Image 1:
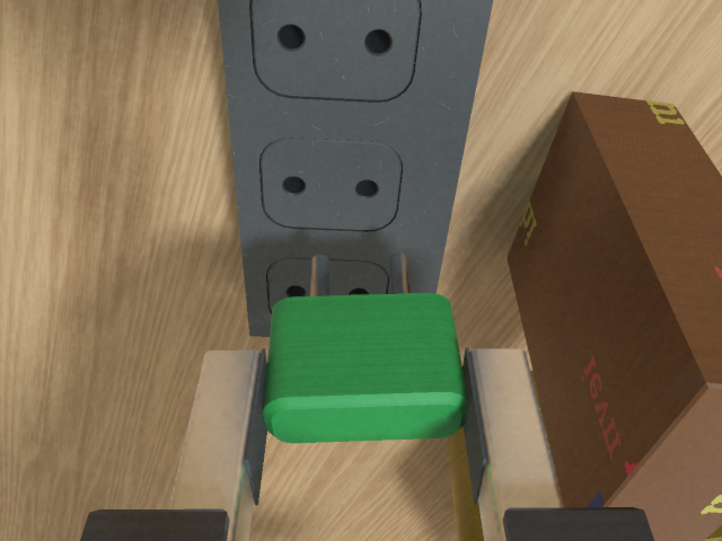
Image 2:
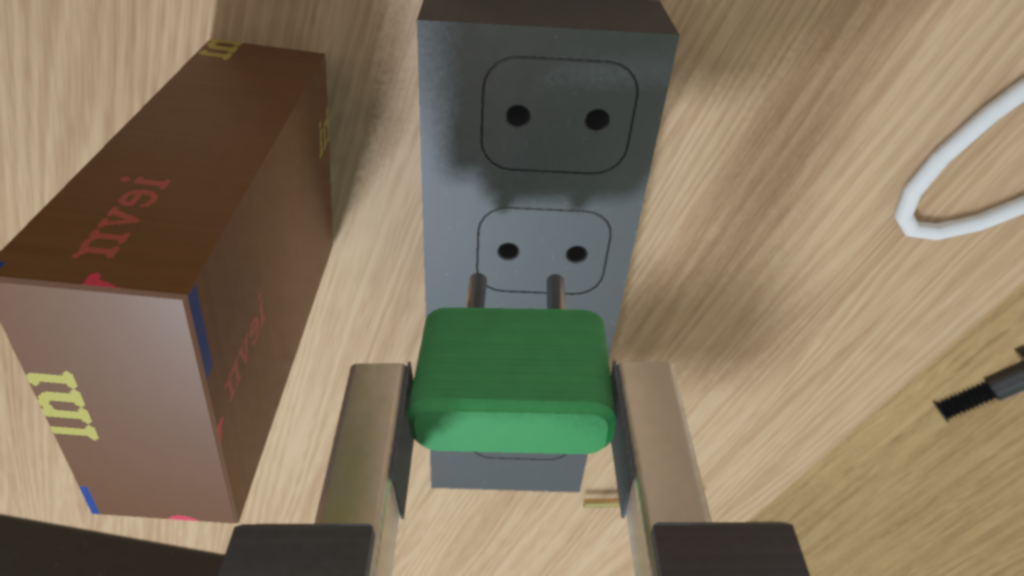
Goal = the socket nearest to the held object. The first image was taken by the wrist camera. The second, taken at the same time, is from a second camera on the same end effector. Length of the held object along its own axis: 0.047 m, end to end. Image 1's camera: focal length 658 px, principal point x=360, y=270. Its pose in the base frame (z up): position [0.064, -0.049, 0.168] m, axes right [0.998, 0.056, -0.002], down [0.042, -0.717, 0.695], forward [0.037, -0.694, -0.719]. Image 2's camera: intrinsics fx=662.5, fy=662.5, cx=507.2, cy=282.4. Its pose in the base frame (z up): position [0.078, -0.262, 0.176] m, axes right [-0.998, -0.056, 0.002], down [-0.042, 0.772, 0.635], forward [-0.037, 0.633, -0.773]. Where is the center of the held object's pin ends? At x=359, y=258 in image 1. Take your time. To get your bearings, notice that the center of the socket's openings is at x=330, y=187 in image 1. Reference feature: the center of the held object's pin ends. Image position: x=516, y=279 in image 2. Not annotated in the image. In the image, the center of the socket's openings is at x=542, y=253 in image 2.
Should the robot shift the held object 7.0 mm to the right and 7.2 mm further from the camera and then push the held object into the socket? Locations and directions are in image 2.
No. Swing the held object's tail end 2° to the right, pivoting on its tip. Roll it 4° clockwise, as seen from its tail end. Then make that move, and push it straight in.

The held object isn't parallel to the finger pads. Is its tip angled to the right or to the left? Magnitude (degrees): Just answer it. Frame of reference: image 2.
right, 2°
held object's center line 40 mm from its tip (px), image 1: x=365, y=393
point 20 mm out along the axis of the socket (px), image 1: x=327, y=238
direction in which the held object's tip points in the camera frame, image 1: [-0.03, -0.70, 0.71]
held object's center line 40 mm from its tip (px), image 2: x=511, y=404
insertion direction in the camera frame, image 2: [0.00, -0.63, 0.77]
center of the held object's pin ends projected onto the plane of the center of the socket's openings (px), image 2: x=515, y=233
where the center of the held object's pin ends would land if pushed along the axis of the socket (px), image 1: x=359, y=208
